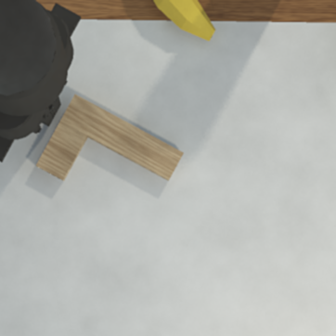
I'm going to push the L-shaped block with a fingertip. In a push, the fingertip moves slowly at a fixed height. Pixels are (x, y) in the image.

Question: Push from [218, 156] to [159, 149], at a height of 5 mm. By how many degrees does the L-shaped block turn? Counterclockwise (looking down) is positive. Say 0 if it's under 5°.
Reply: 0
